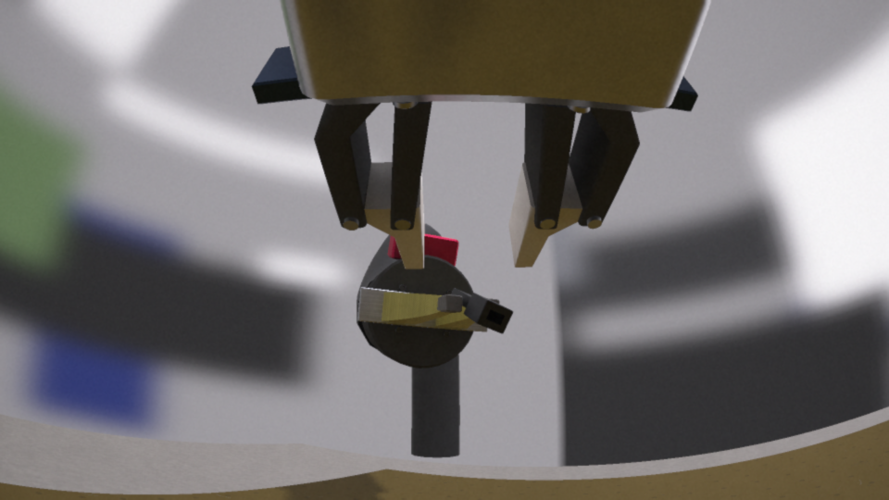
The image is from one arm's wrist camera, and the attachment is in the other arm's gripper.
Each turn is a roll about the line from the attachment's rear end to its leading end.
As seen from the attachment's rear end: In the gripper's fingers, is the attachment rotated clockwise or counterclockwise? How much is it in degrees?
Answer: counterclockwise, 17°
